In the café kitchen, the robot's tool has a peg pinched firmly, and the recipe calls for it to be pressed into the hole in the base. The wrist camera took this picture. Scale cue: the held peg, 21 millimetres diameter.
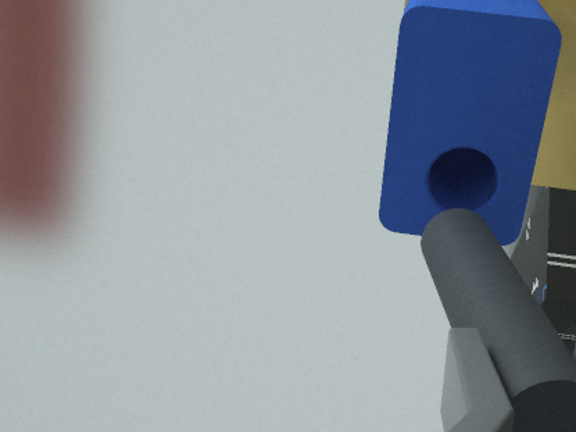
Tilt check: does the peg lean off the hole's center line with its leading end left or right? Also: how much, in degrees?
12° left
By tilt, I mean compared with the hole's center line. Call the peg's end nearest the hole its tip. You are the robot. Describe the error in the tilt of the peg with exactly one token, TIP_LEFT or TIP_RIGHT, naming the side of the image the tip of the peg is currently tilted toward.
TIP_LEFT
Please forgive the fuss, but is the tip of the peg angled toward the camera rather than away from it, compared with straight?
No
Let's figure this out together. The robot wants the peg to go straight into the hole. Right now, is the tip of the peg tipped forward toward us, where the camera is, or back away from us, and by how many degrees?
Back away from us, 2 degrees.
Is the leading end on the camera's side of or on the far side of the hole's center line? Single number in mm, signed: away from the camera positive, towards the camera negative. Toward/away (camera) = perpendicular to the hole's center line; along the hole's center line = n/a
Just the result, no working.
13.2
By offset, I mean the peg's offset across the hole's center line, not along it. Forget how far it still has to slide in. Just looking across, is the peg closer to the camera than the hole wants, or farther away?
farther away
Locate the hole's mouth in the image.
(462, 181)
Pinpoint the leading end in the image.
(455, 241)
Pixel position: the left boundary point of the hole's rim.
(428, 182)
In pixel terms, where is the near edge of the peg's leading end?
(454, 208)
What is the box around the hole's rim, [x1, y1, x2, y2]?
[428, 148, 497, 213]
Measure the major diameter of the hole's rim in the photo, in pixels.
70
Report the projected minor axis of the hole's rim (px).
64
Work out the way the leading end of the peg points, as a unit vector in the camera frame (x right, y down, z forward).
[-0.08, -0.40, 0.91]
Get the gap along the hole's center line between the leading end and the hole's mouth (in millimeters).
14.1
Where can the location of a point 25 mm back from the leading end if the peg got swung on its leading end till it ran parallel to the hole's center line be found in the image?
(456, 283)
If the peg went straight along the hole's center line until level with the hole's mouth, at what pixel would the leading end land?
(455, 220)
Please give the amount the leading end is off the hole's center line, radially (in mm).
13.4
